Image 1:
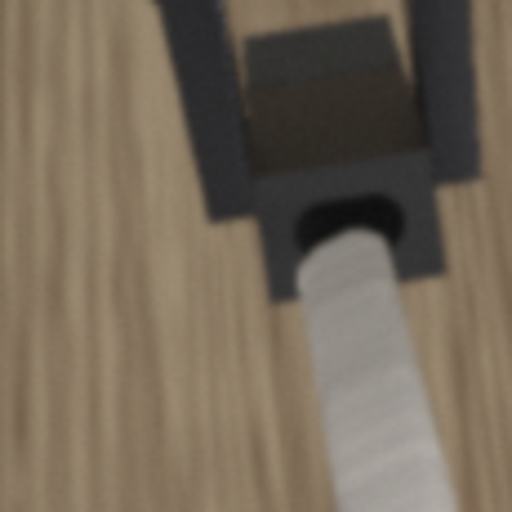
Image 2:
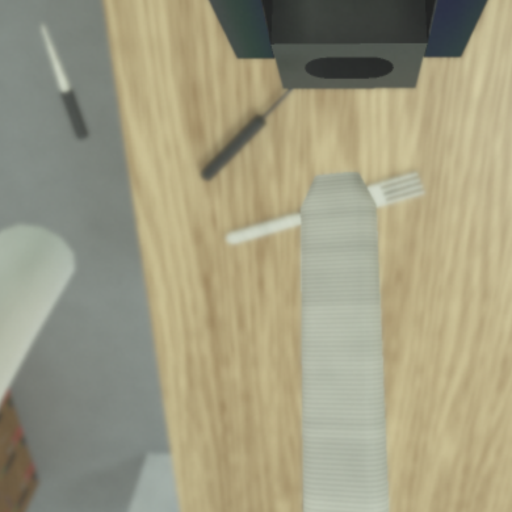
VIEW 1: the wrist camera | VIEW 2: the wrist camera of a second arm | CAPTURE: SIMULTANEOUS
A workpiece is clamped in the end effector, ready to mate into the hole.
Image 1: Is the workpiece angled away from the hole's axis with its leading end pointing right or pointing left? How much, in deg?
left, 1 degree
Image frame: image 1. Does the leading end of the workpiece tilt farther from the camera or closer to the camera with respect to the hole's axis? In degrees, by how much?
closer, 4 degrees
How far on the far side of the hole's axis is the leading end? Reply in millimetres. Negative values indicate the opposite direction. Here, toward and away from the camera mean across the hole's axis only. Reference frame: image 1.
-4
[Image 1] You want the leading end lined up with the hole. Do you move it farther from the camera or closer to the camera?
farther
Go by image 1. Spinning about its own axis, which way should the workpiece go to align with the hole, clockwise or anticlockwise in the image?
It should go clockwise.
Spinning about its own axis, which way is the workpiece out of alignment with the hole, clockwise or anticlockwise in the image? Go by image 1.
It's out anticlockwise.
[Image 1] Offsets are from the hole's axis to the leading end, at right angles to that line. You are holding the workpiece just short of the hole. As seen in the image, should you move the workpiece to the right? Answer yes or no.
Yes
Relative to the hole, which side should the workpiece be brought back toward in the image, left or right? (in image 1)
Right
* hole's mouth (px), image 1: [349, 227]
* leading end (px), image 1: [339, 249]
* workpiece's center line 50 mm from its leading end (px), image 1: [389, 477]
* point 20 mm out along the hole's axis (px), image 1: [361, 290]
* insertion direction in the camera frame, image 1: [-0.10, -0.15, 0.98]
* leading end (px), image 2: [337, 175]
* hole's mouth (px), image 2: [349, 68]
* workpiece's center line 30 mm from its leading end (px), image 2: [343, 432]
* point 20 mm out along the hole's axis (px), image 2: [350, 207]
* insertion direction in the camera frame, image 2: [0.00, -0.95, 0.32]
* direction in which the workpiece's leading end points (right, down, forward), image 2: [-0.03, -0.96, 0.26]
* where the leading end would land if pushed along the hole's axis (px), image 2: [337, 57]
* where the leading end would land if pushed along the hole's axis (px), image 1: [331, 199]
